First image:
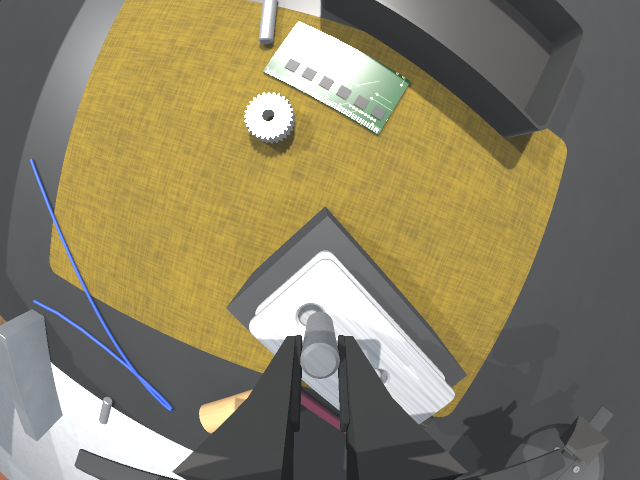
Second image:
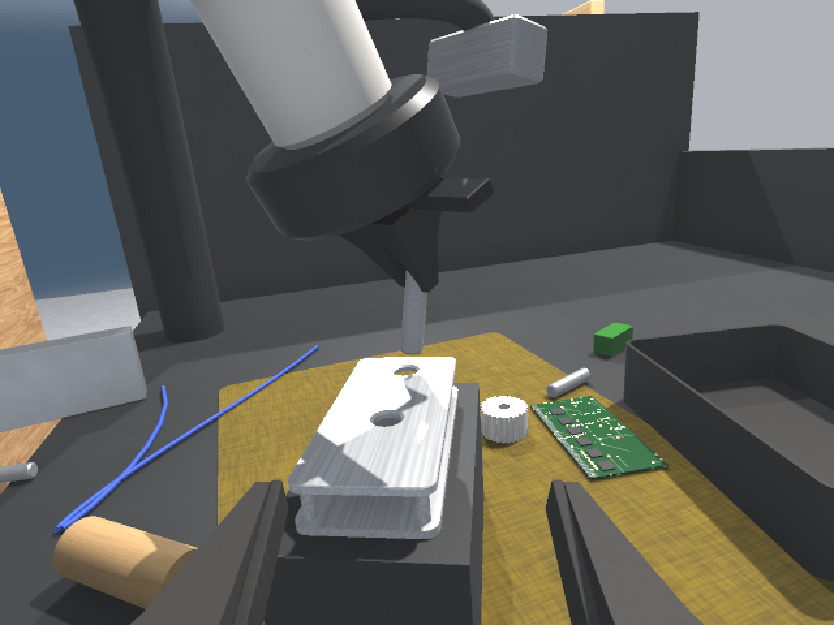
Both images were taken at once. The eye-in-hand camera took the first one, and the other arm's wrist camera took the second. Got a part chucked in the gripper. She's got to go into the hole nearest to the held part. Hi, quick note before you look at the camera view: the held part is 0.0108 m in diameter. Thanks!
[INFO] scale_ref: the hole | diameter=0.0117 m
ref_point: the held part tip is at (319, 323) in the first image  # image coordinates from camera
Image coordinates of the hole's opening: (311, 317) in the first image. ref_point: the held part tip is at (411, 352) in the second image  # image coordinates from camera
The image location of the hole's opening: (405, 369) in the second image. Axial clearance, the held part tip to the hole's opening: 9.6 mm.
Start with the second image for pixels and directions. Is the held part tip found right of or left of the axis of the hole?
Right

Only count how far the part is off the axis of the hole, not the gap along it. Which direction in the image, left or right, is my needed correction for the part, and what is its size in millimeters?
Left, 4 mm

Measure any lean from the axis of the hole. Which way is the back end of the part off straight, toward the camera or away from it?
Away from the camera, by 7°.

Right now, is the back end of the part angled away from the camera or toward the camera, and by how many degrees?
Away from the camera, 7 degrees

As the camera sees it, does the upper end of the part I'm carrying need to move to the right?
No

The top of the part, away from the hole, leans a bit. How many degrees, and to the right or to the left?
9° to the right

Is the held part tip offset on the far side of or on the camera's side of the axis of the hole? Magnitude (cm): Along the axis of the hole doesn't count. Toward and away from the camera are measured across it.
0.2 cm to the camera's side

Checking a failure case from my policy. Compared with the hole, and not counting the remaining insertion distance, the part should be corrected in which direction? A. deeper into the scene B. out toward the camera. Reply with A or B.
A
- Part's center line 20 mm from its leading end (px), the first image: (319, 337)
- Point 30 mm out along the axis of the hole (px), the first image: (308, 351)
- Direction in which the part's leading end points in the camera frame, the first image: [0.00, 0.03, 1.00]
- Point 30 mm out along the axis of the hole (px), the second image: (400, 311)
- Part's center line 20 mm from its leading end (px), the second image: (414, 311)
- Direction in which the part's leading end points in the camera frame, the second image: [-0.08, 0.98, 0.17]
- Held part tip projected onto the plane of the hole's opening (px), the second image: (412, 371)
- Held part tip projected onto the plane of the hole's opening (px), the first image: (319, 314)
